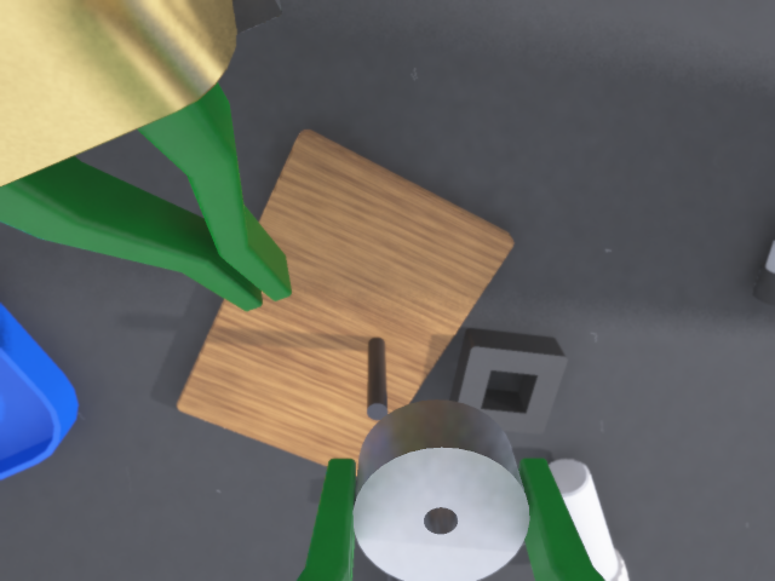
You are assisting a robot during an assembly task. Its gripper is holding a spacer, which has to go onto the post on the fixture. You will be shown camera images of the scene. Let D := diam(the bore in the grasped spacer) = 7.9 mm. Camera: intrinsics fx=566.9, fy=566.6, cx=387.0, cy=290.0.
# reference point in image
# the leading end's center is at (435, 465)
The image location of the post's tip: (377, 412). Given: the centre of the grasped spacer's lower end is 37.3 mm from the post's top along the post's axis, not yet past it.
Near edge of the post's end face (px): (376, 403)
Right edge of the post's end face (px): (387, 411)
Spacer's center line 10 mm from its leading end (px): (438, 492)
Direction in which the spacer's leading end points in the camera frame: [0.02, -0.36, 0.93]
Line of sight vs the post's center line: 38°
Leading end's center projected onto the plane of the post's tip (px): (424, 382)
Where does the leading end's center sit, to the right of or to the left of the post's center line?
Right
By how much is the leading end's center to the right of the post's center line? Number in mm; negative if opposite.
+15.9
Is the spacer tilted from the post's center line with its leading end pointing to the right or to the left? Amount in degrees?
2° right
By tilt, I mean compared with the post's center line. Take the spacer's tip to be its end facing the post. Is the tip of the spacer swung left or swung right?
It's swung right.
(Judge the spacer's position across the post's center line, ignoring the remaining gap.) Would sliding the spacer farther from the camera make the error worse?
No
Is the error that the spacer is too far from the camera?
No
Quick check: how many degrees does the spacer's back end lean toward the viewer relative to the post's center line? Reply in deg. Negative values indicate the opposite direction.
+5
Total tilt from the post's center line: 6°
